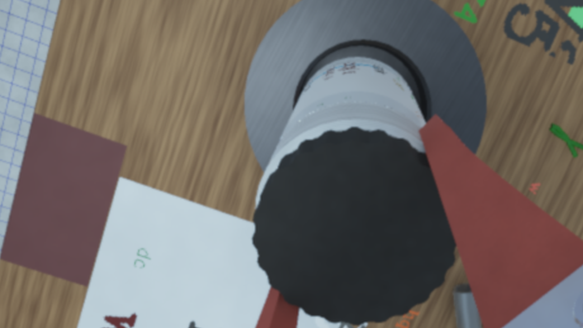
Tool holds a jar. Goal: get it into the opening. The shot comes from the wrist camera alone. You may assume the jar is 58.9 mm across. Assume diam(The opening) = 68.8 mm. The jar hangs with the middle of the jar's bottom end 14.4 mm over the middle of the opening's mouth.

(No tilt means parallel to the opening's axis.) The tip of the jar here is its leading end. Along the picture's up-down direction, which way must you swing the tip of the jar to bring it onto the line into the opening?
Downward

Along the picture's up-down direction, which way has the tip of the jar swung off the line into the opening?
Upward

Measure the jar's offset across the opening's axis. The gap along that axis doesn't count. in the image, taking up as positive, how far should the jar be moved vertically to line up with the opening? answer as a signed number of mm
+1.4 mm

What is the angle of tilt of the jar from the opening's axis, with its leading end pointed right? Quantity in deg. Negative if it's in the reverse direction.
3

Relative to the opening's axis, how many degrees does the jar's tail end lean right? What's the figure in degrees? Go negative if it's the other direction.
-3

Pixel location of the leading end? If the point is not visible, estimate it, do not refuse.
[357, 117]

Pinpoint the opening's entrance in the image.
[362, 112]

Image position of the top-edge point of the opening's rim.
[362, 43]

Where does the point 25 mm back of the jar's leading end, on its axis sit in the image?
[356, 131]

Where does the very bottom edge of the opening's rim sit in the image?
[362, 176]

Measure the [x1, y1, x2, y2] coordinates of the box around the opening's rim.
[297, 44, 427, 176]

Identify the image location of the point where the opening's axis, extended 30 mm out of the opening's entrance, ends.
[366, 117]

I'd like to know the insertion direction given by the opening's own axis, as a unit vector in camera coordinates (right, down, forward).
[-0.05, -0.25, 0.97]

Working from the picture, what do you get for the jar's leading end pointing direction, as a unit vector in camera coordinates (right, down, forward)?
[0.00, -0.41, 0.91]

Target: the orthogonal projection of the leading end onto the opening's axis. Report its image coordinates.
[364, 114]

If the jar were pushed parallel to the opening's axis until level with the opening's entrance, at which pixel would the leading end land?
[355, 115]

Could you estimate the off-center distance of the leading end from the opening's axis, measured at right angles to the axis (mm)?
3.9
